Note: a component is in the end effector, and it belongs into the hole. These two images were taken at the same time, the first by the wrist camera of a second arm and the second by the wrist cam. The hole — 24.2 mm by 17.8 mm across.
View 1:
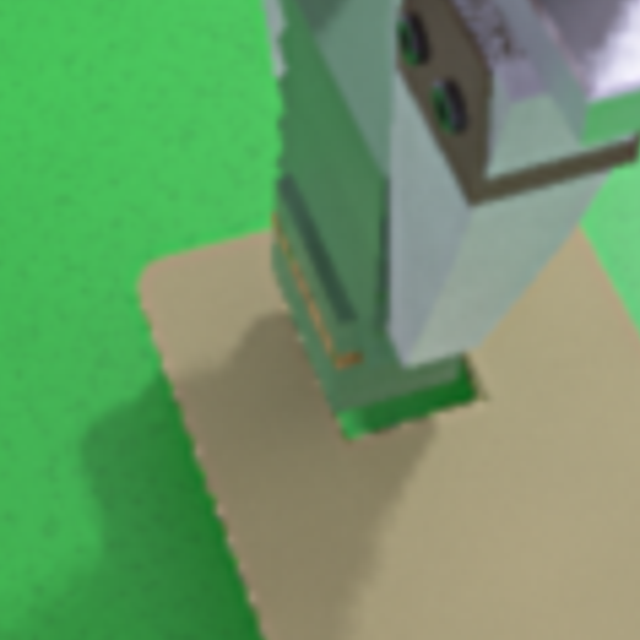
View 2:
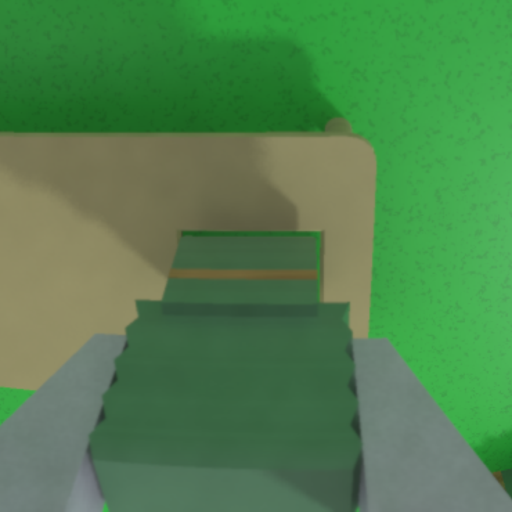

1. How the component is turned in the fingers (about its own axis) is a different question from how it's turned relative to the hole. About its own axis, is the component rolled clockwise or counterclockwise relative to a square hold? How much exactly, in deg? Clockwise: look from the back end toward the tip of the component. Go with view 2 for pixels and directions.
0°
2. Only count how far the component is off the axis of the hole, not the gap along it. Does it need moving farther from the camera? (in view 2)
Yes.
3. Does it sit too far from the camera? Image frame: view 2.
No.
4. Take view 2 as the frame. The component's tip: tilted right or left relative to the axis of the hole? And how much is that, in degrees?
0°
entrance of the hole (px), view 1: (381, 340)
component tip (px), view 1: (362, 328)
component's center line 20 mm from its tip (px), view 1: (371, 228)
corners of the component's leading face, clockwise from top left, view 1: (276, 279), (389, 248), (452, 380), (334, 414)
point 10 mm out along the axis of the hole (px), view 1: (385, 292)
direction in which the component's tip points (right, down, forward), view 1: [0.03, 0.63, 0.78]
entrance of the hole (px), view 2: (251, 276)
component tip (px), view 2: (250, 274)
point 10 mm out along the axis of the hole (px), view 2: (247, 309)
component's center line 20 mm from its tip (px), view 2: (241, 349)
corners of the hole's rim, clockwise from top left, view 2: (180, 232), (320, 233), (319, 315), (189, 314)
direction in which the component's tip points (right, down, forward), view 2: [0.00, -0.35, 0.94]
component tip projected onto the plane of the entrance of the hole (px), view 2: (251, 263)
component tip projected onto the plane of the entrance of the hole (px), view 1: (361, 345)
